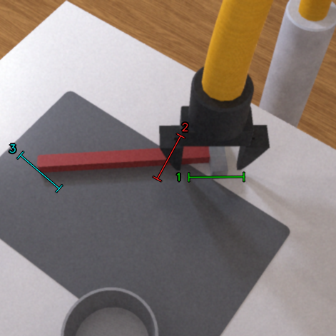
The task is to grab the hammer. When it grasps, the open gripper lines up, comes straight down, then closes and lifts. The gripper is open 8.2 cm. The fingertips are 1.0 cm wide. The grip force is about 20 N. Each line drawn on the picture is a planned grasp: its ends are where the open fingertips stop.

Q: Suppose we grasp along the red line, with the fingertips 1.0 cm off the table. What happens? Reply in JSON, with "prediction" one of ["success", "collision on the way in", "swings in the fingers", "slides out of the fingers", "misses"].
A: {"prediction": "swings in the fingers"}
